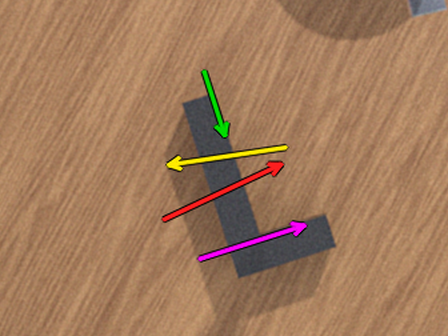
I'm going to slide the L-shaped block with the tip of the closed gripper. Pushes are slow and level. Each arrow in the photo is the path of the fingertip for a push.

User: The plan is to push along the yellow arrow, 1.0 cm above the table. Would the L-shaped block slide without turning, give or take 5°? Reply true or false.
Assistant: false
